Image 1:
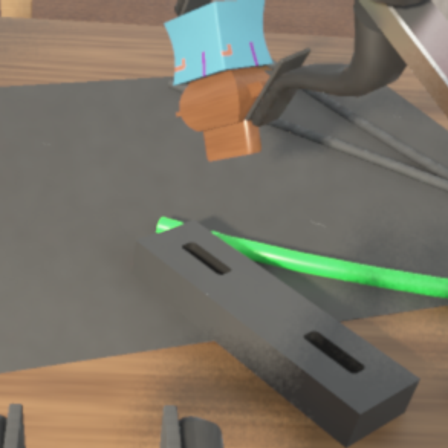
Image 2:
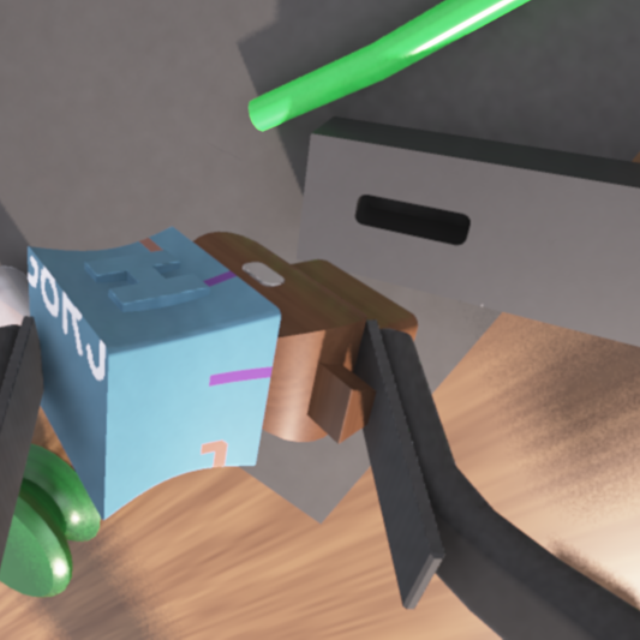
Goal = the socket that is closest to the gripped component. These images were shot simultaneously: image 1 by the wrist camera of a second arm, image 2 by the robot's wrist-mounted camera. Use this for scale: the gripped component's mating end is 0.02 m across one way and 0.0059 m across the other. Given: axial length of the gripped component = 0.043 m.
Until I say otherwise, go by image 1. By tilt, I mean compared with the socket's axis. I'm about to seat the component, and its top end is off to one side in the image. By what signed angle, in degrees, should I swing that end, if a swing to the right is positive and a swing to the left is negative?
20°
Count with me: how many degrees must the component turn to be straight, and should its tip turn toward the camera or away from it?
26 degrees, away from the camera.
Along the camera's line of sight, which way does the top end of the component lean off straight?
Away from the camera
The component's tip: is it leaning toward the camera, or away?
toward
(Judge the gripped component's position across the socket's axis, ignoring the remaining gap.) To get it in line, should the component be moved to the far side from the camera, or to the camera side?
To the camera side, 1 mm.
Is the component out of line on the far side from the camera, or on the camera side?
On the far side from the camera, 1 mm.
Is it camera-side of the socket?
No.
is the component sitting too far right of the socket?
yes
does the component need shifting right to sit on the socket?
no
